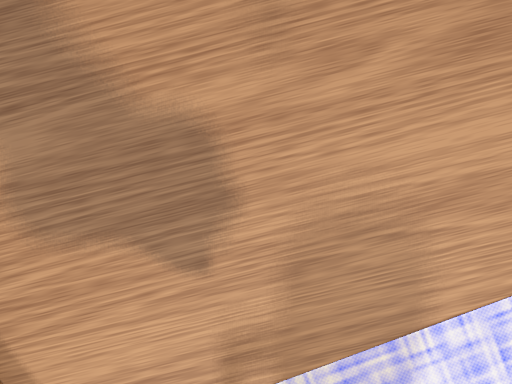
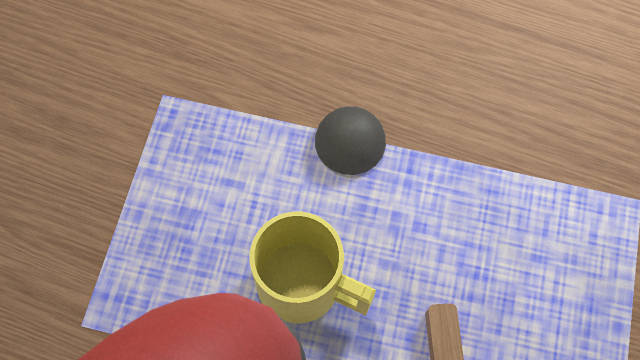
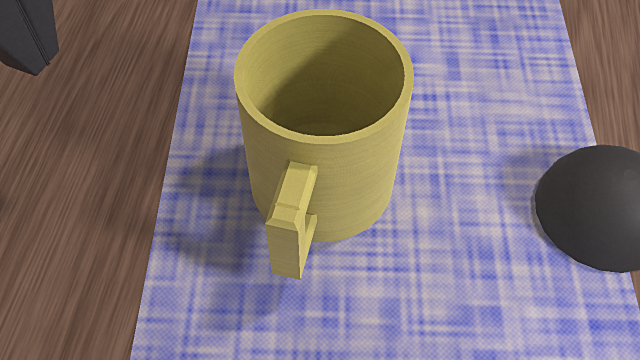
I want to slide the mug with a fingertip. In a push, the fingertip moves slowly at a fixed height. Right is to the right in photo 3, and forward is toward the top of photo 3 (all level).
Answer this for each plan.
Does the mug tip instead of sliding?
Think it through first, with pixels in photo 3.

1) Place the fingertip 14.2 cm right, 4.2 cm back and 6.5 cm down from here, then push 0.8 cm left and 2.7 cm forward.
Center of mass: (319, 149)
Path: (397, 238) to (376, 184)
The push is 1.5 cm up, and the edge of the base is 3.9 cm past the center of mass.
Tipping takes table friction over about 2.6, and most tables have less.
Answer: No
